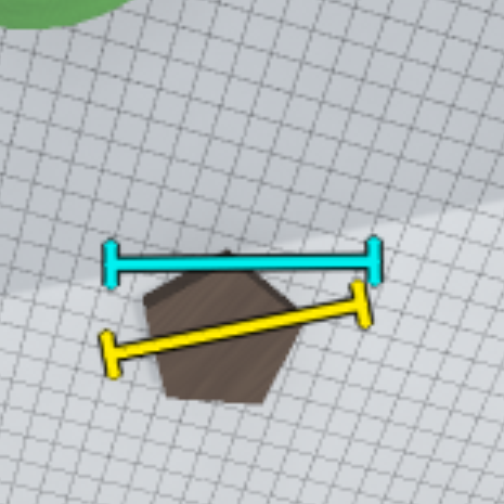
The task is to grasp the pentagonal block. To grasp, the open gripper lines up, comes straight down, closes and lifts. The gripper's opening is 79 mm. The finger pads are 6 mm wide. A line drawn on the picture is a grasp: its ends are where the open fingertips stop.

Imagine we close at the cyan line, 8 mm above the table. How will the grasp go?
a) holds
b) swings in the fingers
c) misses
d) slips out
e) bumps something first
d
